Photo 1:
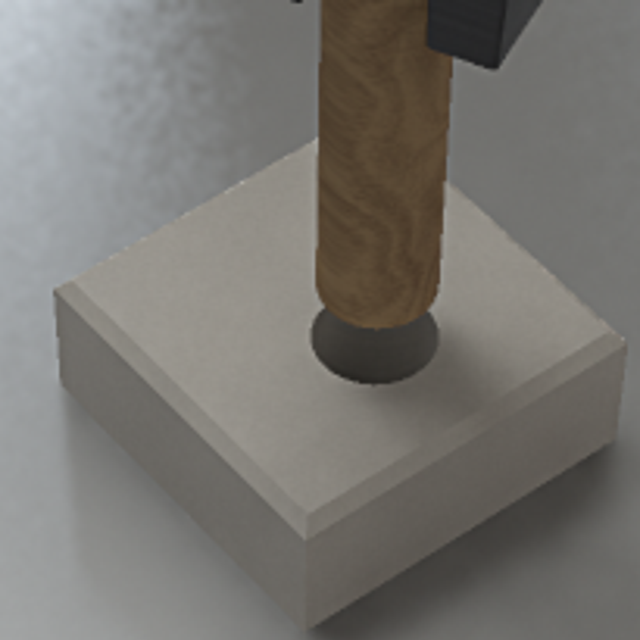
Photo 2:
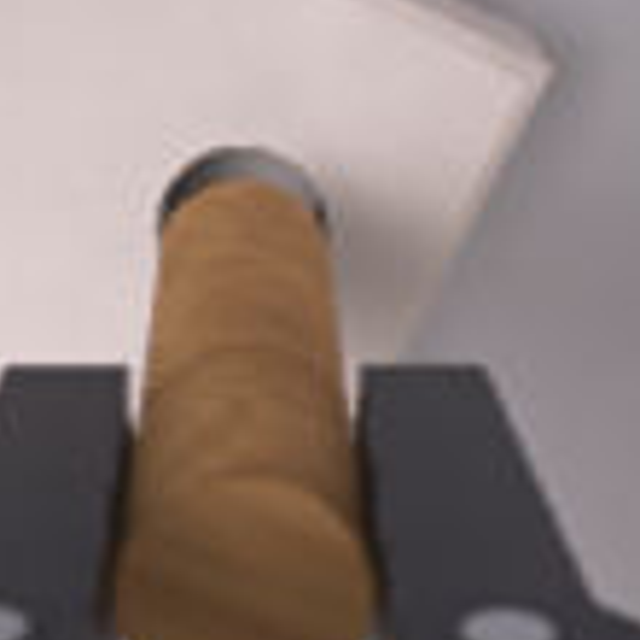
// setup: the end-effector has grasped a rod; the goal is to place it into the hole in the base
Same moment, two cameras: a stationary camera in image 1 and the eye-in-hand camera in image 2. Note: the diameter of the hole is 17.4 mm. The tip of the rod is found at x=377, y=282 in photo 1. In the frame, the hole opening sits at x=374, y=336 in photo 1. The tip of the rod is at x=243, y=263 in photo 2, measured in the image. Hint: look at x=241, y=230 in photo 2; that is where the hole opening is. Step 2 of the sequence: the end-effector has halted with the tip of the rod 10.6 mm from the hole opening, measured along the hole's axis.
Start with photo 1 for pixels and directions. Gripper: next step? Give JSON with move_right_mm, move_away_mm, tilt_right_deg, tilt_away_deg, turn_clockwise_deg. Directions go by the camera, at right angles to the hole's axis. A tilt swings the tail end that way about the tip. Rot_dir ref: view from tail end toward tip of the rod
{"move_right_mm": -0.1, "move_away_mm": 0.3, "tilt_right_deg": 0, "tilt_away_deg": 0, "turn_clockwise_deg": 0}
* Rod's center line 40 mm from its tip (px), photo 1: x=386, y=51
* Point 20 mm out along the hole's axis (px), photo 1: x=378, y=229
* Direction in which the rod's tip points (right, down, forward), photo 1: [0.02, 0.50, 0.87]
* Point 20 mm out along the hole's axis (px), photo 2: x=241, y=291
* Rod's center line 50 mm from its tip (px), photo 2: x=243, y=462
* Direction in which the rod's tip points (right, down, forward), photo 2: [0.04, -0.30, 0.95]
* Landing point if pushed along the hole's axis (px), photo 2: x=243, y=232
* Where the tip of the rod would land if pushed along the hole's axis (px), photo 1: x=375, y=337
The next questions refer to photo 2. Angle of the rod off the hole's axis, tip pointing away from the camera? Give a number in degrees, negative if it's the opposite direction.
0
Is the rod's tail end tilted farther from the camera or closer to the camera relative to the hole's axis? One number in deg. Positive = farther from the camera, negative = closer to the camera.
0
